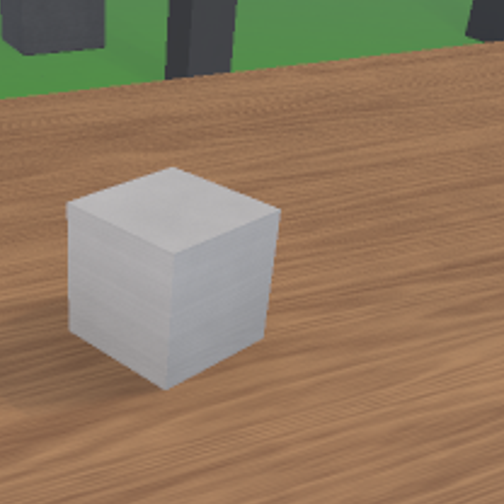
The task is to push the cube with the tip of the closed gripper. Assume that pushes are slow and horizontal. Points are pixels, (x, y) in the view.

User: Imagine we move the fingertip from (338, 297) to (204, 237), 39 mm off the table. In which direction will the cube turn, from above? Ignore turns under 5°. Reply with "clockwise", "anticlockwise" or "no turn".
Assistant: no turn
